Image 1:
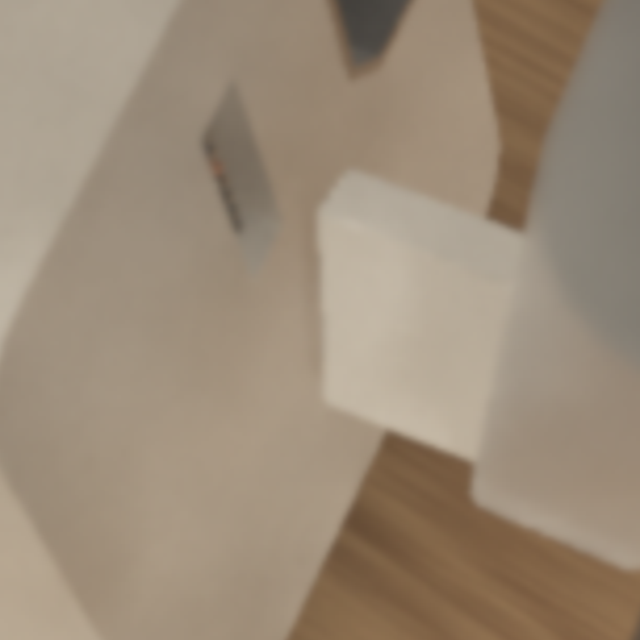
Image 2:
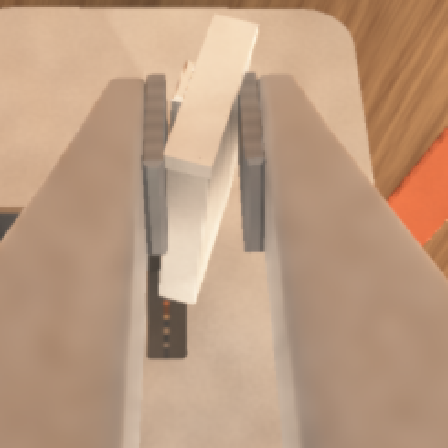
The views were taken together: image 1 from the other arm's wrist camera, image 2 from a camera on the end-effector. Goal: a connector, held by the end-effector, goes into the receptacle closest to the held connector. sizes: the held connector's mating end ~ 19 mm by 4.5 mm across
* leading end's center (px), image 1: (335,288)
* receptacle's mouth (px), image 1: (243,183)
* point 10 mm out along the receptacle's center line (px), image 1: (384,230)
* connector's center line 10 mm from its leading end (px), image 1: (473,341)
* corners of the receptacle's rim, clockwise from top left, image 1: (233,74), (283,223), (253,283), (200,139)
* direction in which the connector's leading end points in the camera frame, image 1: [-0.92, -0.36, 0.17]
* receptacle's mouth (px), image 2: (166,290)
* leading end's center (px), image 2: (197,237)
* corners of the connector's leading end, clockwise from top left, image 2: (199,174), (232,182), (194,306), (157,296)
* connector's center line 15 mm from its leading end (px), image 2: (205,162)
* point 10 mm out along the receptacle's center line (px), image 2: (166,246)
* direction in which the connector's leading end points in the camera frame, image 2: [-0.08, 0.62, 0.78]
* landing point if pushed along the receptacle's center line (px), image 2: (195,270)
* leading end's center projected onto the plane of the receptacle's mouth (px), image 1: (227,251)

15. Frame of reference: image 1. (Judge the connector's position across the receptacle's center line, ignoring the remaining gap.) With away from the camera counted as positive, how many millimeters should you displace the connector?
-1.1 mm

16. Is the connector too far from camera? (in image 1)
Yes

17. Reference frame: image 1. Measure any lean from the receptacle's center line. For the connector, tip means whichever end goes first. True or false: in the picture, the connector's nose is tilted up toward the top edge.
True

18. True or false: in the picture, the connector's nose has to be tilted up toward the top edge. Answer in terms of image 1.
False

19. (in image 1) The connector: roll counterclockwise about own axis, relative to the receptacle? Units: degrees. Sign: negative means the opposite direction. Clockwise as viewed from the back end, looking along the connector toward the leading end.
-16

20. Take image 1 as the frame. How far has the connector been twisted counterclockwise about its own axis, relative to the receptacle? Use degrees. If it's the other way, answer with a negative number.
-16

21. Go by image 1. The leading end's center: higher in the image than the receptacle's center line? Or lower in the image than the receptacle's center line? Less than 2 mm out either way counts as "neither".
lower

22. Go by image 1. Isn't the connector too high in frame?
No

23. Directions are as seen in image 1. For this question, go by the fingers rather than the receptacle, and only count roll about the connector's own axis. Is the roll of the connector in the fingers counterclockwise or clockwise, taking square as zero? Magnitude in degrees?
16° clockwise
